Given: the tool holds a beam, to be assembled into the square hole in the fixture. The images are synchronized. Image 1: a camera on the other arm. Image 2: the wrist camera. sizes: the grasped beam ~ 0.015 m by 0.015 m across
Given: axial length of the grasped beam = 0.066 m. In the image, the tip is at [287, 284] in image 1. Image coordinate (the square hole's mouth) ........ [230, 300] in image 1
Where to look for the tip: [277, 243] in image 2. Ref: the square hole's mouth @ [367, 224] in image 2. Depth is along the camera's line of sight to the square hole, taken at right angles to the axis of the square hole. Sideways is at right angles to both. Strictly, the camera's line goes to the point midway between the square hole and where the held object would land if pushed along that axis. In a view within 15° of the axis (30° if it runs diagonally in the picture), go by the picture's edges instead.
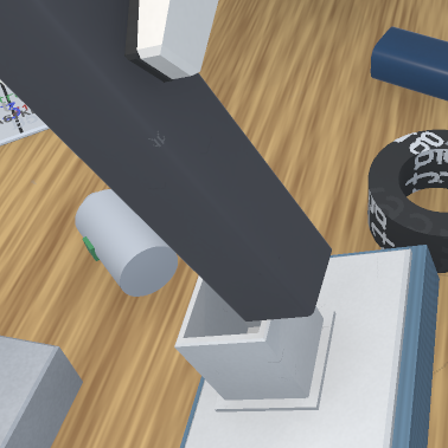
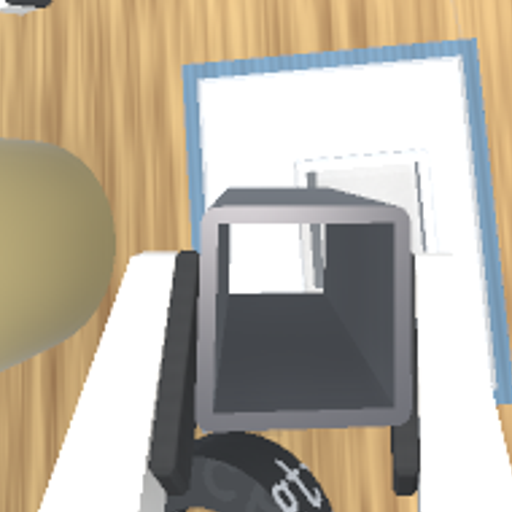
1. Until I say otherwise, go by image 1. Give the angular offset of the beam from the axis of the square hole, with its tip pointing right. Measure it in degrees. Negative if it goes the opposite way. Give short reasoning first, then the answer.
Tip at [287, 284]
50 mm back along its center line: [94, 63]
If it were straight, that would be at [136, 48]
The difference has a component of 42.1 px left
At about 7.79 px/mm, that's 42.1 / 7.79 = 5.4 mm
Its back end leans asin(5.4 / 50) = 6° that way, so its tip points right
So: 6
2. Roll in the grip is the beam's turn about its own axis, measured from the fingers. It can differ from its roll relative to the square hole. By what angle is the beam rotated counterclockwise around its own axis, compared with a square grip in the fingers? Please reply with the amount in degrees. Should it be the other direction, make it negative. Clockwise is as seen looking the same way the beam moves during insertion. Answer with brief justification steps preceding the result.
Across its tip, its midline runs from [276, 319] to [298, 251]
Square in the fingers, that would run from [276, 319] to [298, 251]
So it's rolled about 0°
So: 0
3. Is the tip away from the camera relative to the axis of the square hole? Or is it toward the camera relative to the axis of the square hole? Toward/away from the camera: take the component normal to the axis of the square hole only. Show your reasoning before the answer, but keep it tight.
Tip at [287, 284], square hole at [230, 300]
Gap along the axis ≈ 1.6 mm
Pushed straight in, it lands at [291, 289]
Its miss has a component of 25.6 px toward the camera
Scale that way ≈ 3.79 px/mm
Offset = 25.6 / 3.79 = 6.8 mm
So: Toward
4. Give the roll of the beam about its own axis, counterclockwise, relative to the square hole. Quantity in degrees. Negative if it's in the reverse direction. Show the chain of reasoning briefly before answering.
Across its tip, its midline runs from [276, 319] to [298, 251]
Matched to the square hole, that would run from [279, 318] to [295, 251]
So it's rolled about 5° clockwise
So: -5
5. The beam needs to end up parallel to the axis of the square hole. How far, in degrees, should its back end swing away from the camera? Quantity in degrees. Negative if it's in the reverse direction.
-5
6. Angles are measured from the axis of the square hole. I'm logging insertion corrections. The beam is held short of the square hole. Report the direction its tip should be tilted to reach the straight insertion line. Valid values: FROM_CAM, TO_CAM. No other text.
FROM_CAM
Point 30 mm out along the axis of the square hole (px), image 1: [144, 188]
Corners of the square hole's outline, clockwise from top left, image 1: [205, 271], [276, 263], [258, 332], [183, 338]
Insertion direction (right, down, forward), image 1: [0.34, 0.61, 0.71]
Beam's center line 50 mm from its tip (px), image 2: [295, 288]
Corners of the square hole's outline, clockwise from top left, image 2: [305, 172], [418, 161], [429, 278], [314, 289]
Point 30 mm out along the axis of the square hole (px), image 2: [362, 246]
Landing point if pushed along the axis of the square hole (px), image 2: [278, 242]
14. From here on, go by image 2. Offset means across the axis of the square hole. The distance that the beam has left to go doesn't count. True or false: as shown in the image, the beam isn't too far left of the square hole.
False
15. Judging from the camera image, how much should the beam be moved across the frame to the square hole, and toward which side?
12.0 mm toward the right
